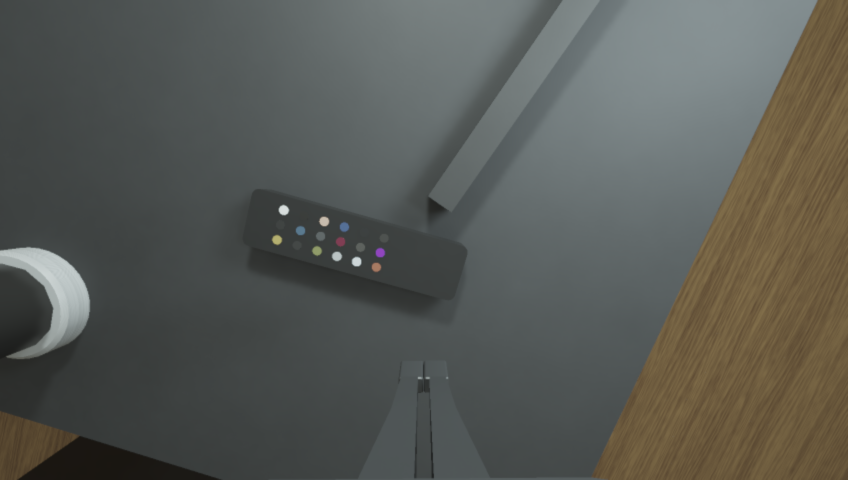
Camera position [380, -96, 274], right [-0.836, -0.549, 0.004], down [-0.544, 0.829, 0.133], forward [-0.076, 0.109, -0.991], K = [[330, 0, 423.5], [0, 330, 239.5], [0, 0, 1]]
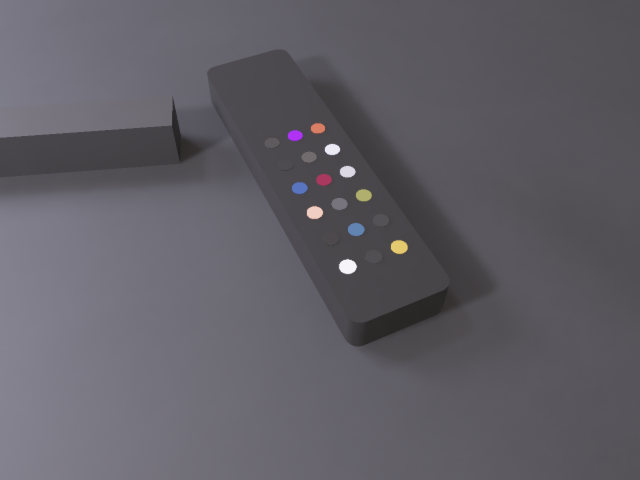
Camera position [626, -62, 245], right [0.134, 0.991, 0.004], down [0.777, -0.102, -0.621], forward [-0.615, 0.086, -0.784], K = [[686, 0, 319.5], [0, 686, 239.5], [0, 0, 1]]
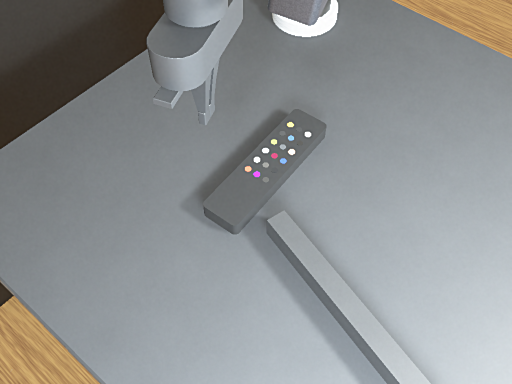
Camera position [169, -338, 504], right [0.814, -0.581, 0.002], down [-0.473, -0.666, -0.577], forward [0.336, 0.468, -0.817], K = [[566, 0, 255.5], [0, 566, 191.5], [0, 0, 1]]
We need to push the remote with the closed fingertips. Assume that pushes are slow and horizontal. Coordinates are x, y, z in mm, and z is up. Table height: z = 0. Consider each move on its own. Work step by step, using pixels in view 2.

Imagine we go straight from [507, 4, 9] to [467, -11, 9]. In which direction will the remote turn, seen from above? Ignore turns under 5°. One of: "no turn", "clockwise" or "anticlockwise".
Center of mass: [312, 176]
Path: [447, 362] to [389, 282]
The line of the push goes through the center of mass.
That leaves almost no lever to turn it.
Answer: no turn

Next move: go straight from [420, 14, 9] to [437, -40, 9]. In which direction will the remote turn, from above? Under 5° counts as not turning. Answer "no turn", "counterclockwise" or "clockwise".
Center of mass: [312, 176]
Path: [422, 193] to [310, 234]
Looking along the push, its line passes 31 mm left of the center of mass.
Pushing on the left turns it clockwise.
Answer: clockwise

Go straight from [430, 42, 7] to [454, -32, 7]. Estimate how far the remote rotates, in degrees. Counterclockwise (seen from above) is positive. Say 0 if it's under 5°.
Center of mass: [312, 176]
Path: [485, 207] to [335, 264]
Looking along the push, its line passes 49 mm left of the center of mass.
Pushing on the left turns it clockwise.
Answer: -23

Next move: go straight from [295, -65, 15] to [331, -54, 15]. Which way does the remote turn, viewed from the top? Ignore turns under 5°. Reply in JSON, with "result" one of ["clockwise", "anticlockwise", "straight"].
Center of mass: [312, 176]
Path: [234, 36] to [259, 75]
Looking along the push, its line passes 3 mm left of the center of mass.
That leaves almost no lever to turn it.
Answer: {"result": "straight"}

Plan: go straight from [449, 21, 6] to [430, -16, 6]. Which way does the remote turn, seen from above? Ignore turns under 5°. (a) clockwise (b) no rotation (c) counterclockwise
Center of mass: [312, 176]
Path: [450, 245] to [361, 221]
Looking along the push, its line passes 16 mm left of the center of mass.
Pushing on the left turns it clockwise.
Answer: a

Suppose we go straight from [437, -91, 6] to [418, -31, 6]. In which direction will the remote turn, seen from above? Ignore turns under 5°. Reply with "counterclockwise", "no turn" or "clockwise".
Center of mass: [312, 176]
Path: [195, 250] to [325, 204]
Looking along the push, its line passes 16 mm right of the center of mass.
Pushing on the right turns it counterclockwise.
Answer: counterclockwise
